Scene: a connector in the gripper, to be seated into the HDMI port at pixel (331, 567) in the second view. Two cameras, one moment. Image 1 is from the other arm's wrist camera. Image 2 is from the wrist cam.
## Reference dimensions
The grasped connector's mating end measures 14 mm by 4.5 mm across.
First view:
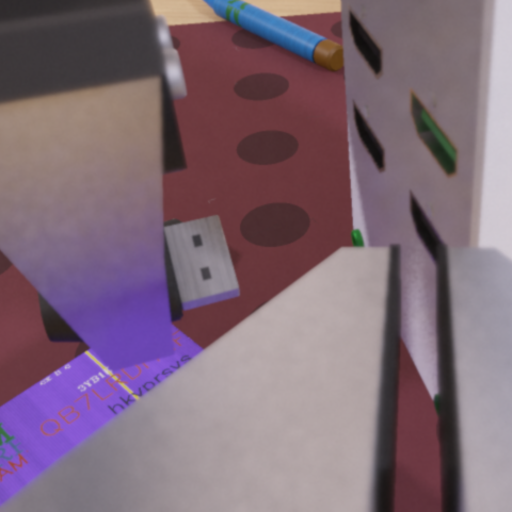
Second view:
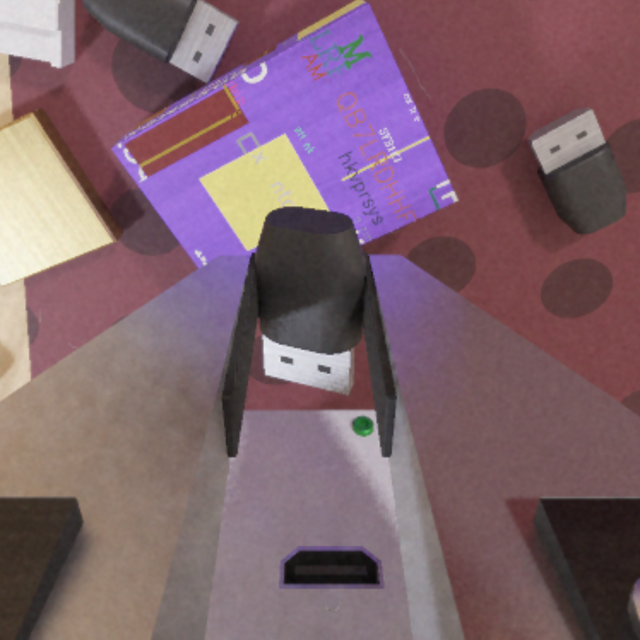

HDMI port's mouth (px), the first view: (368, 139)
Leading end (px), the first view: (229, 257)
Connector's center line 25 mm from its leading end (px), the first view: (65, 297)
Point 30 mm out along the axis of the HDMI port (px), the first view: (181, 179)
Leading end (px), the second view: (310, 376)
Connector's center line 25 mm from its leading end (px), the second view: (309, 239)
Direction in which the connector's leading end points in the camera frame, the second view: [0.01, 0.90, 0.43]
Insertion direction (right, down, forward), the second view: [0.00, 0.90, 0.43]
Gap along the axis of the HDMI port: 25 mm
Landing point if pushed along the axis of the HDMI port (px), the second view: (310, 483)
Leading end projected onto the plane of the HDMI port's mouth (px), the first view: (377, 221)

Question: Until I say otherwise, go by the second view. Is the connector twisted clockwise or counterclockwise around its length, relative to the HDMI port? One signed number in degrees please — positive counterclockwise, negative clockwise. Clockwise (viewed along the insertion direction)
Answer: -20

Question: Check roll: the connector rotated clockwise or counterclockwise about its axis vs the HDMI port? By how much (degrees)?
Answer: Clockwise, 20°

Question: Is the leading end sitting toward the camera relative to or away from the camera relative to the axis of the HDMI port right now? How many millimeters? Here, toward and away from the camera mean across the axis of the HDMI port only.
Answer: Away, 15 mm

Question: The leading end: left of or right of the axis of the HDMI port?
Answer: Left

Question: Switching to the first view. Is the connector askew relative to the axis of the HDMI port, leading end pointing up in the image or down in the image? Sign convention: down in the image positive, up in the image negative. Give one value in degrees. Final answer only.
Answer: 0

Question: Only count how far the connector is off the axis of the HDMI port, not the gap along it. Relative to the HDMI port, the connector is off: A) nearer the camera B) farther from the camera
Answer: B

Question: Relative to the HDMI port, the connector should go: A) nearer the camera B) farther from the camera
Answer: A
